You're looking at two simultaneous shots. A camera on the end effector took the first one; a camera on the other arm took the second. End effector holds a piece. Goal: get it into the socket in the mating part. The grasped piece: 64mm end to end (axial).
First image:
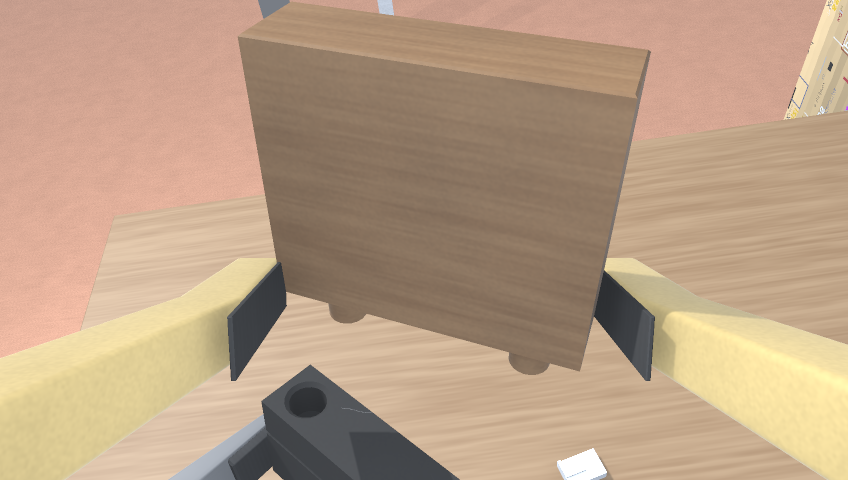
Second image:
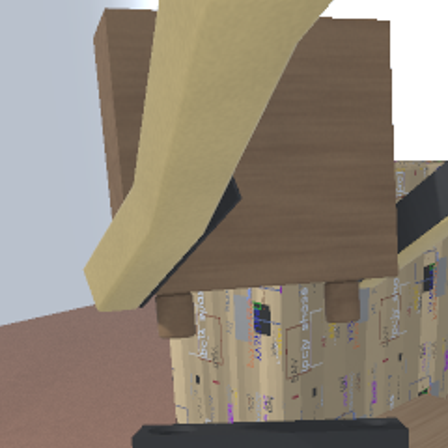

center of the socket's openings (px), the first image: x=372, y=451
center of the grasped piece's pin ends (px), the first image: x=435, y=335
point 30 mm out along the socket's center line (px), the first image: x=371, y=354
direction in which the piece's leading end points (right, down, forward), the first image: [0.00, 0.79, 0.61]
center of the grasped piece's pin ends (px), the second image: x=263, y=329
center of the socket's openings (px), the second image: x=269, y=427
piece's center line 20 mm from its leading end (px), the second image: x=257, y=239
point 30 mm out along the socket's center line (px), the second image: x=264, y=278
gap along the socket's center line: 19.1 mm
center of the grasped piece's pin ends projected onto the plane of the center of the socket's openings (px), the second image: x=265, y=412
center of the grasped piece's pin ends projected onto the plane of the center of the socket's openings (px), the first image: x=431, y=394

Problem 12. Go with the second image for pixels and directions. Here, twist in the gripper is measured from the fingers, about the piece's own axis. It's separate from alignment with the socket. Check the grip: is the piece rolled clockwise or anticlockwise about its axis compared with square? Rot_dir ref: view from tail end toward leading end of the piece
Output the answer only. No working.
clockwise

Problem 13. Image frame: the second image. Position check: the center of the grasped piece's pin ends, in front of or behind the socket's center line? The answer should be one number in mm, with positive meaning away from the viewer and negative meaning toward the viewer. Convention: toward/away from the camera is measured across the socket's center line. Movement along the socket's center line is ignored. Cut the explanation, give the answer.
19.8

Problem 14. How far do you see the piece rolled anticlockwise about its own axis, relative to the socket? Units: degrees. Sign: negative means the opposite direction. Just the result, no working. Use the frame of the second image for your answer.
20

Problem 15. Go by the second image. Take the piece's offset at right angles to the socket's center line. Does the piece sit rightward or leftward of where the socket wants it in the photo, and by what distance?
Leftward, 0.6 mm

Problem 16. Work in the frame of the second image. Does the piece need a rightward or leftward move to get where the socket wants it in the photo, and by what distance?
Rightward, 0.6 mm

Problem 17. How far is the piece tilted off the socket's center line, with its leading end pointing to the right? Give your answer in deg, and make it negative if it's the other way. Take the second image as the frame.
2

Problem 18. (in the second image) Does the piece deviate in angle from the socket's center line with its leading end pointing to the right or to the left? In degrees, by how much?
2° right

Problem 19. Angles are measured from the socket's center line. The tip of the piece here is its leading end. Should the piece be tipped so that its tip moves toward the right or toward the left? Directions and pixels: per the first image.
Its tip should move toward the left.

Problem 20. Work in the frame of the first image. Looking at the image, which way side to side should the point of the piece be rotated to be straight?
Left
